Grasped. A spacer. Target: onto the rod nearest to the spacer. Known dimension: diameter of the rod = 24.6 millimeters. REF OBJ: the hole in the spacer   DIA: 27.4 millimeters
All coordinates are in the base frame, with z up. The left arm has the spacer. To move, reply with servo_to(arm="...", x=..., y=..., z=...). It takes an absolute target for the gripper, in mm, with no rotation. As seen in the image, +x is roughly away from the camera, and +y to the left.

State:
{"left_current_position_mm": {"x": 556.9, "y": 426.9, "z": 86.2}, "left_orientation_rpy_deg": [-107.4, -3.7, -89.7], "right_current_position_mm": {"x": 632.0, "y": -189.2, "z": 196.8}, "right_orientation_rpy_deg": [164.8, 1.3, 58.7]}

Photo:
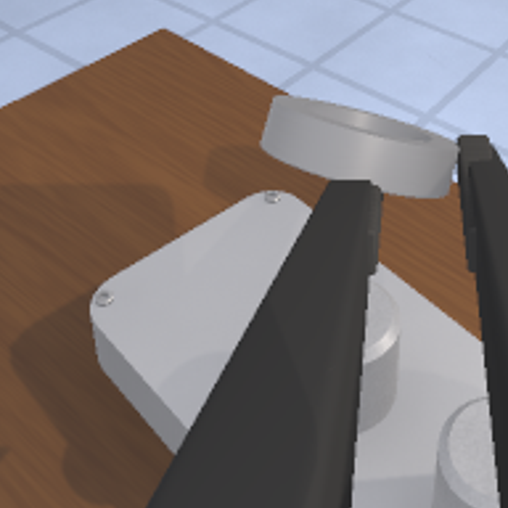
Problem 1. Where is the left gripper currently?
{"x": 556.9, "y": 426.9, "z": 86.2}
